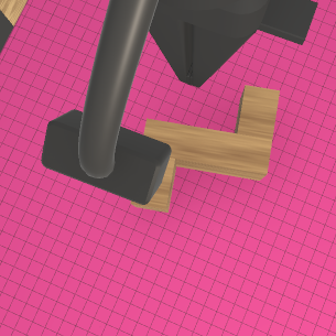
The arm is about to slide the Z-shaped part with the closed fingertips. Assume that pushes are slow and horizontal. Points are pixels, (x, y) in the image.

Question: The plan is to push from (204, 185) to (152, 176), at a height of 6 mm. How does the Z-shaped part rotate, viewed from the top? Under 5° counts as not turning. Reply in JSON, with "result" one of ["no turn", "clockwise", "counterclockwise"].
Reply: {"result": "clockwise"}
